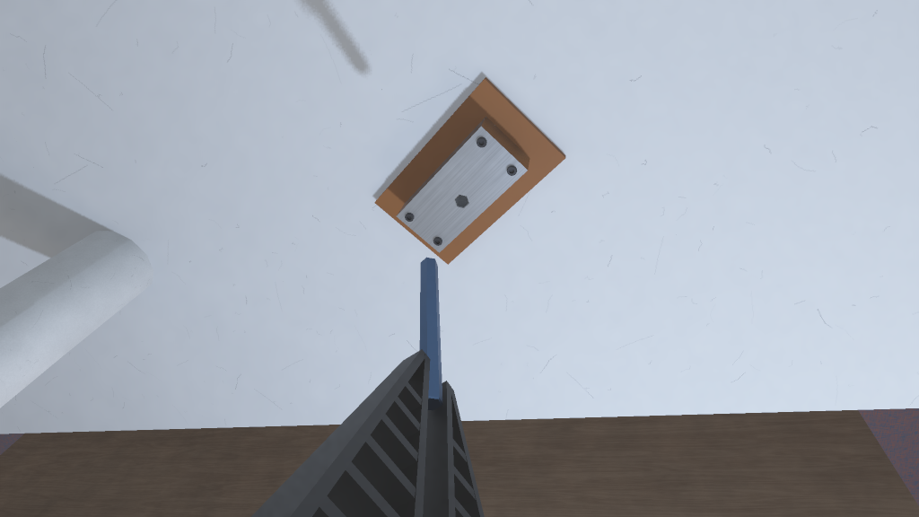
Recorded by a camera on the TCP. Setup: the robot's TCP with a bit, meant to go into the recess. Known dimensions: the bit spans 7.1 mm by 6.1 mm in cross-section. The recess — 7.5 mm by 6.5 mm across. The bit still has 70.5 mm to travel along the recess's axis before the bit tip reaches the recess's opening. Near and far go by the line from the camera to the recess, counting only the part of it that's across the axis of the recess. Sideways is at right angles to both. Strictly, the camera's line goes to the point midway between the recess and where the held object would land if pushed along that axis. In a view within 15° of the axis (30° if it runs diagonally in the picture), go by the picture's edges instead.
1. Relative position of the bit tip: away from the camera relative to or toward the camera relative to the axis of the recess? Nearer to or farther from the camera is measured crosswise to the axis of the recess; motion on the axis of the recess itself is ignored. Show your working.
Tip at (429, 263), recess at (461, 201)
Gap along the axis ≈ 70.5 mm
Pushed straight in, it lands at (460, 192)
Its miss has a component of 7.8 px toward the camera
Scale that way ≈ 1.73 px/mm
Offset = 7.8 / 1.73 = 4.5 mm
Final answer: Toward
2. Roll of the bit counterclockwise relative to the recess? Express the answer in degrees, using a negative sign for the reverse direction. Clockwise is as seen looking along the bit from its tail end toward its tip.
-4
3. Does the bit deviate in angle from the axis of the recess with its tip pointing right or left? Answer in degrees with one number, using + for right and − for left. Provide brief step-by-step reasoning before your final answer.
Tip at (429, 263)
50 mm back along its center line: (430, 355)
If it were straight, that would be at (392, 345)
The difference has a component of 38.5 px right
At about 3.14 px/mm, that's 38.5 / 3.14 = 12.3 mm
Its tail end leans asin(12.3 / 50) = 14° that way, so its tip points left
Final answer: -14
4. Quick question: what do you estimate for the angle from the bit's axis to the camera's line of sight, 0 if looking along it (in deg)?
36°
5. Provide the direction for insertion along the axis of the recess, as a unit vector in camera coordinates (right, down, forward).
[0.18, -0.51, 0.84]
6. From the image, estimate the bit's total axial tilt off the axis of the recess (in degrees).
14°
